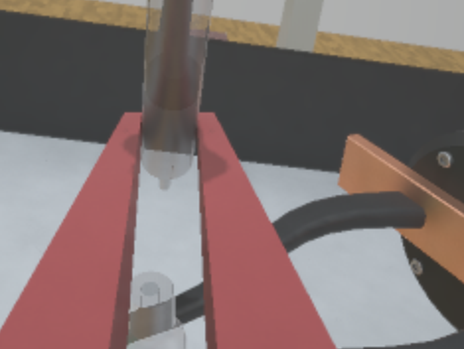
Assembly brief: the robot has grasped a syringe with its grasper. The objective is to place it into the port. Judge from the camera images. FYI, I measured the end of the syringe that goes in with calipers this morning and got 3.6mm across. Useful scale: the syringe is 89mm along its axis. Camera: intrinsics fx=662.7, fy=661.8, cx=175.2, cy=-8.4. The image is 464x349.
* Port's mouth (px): (150, 289)
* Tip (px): (164, 185)
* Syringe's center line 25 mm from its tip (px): (170, 117)
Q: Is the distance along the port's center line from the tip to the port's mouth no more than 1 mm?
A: No
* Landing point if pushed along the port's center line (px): (164, 213)
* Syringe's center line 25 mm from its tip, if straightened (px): (163, 94)
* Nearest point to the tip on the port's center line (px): (149, 257)
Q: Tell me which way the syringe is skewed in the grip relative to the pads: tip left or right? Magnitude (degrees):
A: Left, 3 degrees
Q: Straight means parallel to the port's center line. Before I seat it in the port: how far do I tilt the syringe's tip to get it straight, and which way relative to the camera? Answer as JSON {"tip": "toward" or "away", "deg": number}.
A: {"tip": "toward", "deg": 19}
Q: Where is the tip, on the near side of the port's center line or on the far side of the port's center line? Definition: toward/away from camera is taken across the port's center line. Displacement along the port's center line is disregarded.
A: Far side
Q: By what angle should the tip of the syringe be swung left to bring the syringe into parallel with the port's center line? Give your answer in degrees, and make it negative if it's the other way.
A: -3
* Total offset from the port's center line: 24.6 mm
